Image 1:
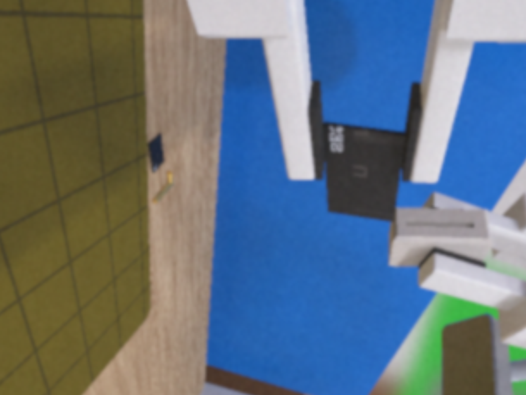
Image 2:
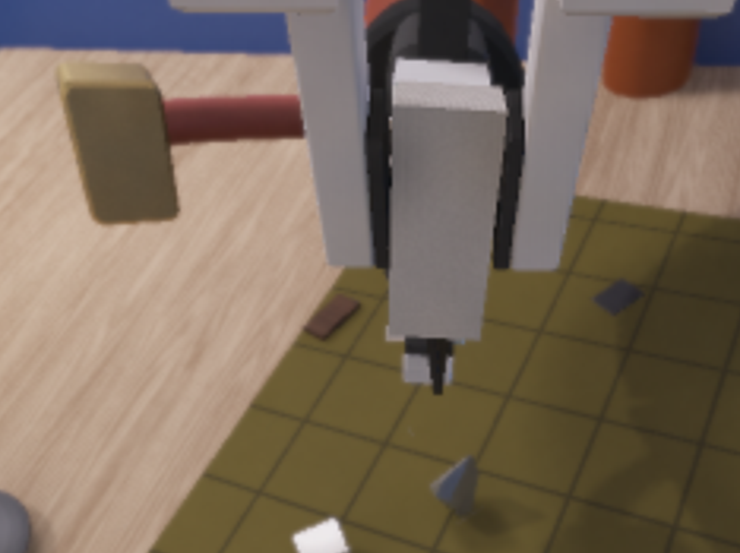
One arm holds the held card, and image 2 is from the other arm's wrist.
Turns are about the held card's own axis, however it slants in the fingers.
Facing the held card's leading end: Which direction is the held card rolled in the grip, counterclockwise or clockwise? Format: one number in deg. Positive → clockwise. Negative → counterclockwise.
-10

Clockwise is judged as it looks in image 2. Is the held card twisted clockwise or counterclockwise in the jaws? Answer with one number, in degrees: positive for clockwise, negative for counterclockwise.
-10

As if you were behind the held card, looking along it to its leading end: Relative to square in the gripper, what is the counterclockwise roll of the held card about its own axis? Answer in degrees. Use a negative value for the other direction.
-10

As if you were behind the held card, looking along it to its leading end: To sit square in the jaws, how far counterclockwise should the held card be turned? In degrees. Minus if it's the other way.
10
